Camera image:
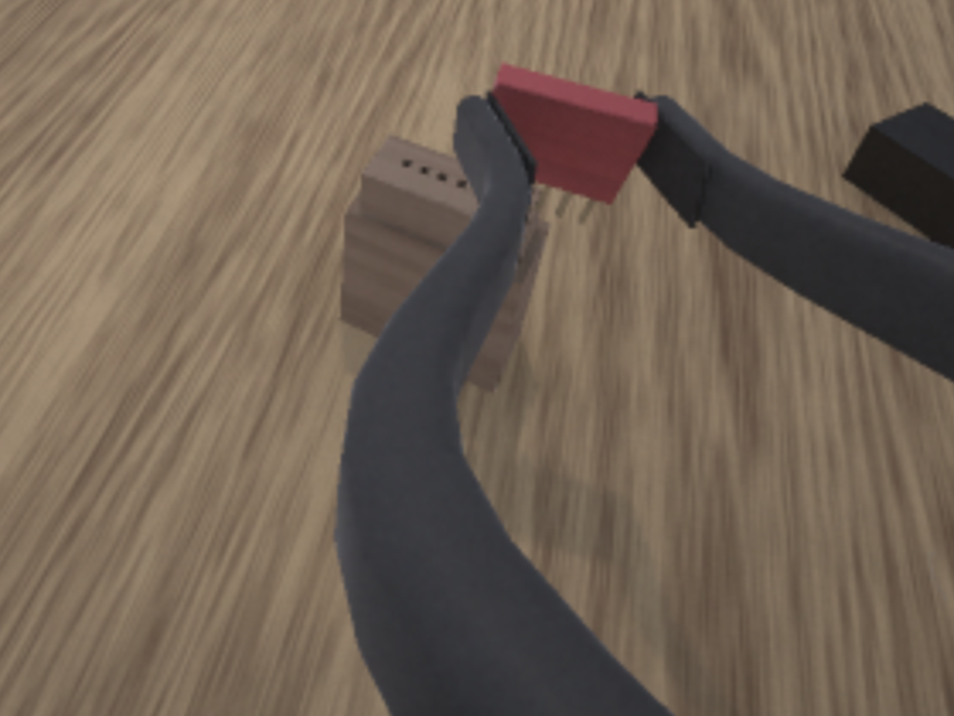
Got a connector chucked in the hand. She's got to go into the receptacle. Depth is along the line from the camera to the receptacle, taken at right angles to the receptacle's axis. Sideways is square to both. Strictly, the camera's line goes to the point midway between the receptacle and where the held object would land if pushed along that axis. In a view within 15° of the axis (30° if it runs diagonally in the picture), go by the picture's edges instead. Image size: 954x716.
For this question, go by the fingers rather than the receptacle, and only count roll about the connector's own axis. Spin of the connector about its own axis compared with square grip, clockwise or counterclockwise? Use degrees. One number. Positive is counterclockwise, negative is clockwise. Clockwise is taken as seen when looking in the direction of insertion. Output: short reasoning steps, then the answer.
Across its tip, its midline runs from [470, 187] to [583, 222]
Square in the fingers, that would run from [470, 204] to [581, 204]
So it's rolled about 22° clockwise
So: -22

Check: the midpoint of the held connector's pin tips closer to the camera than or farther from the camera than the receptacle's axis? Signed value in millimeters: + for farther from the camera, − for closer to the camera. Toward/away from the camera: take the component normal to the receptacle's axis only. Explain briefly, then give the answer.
Tip at [526, 204], receptacle at [452, 180]
Gap along the axis ≈ 3.2 mm
Pushed straight in, it lands at [523, 218]
Its miss has a component of 21.5 px closer to the camera
Scale that way ≈ 4.11 px/mm
Offset = 21.5 / 4.11 = 5.2 mm
So: -5.2

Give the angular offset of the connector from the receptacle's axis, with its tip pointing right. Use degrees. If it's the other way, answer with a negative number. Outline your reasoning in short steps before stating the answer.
Tip at [526, 204]
20 mm back along its center line: [560, 128]
If it were straight, that would be at [548, 114]
The difference has a component of 14.0 px right
At about 7.09 px/mm, that's 14.0 / 7.09 = 2.0 mm
Its top leans asin(2.0 / 20) = 6° that way, so its tip points left
So: -6

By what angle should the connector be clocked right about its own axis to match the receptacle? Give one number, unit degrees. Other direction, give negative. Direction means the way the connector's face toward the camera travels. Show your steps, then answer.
Across its tip, its midline runs from [470, 187] to [583, 222]
Matched to the receptacle, that would run from [473, 180] to [581, 230]
So it's rolled about 10° right
So: -10

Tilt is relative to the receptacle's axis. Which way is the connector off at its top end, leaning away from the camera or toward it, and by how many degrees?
Toward the camera, 7°

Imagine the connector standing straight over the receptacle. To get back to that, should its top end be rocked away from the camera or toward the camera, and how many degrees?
Away from the camera, 7 degrees.
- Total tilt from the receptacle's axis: 9°
